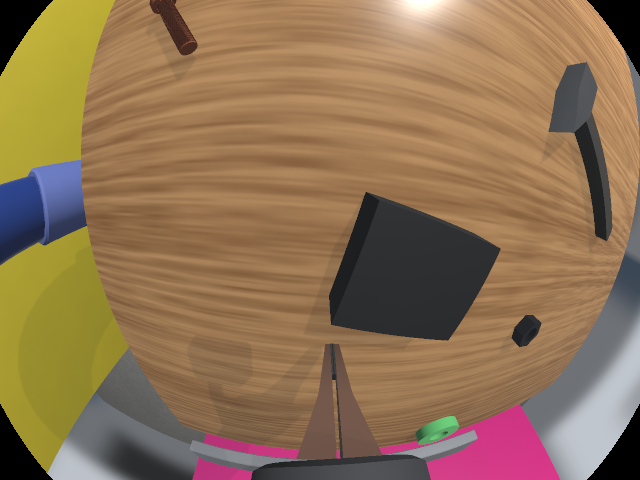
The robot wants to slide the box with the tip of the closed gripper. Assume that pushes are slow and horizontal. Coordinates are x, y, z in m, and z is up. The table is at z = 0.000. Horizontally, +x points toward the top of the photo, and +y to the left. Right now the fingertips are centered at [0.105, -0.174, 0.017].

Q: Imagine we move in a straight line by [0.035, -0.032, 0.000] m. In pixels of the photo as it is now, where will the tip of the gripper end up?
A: [386, 303]

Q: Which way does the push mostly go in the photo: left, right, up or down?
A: right

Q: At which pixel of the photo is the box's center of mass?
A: [415, 275]

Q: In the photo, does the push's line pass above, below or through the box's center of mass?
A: Through it

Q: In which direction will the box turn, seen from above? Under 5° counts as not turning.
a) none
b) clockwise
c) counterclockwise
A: a

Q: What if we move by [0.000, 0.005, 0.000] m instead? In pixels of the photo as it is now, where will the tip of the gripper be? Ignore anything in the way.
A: [324, 346]

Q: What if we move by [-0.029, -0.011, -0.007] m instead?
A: [344, 364]
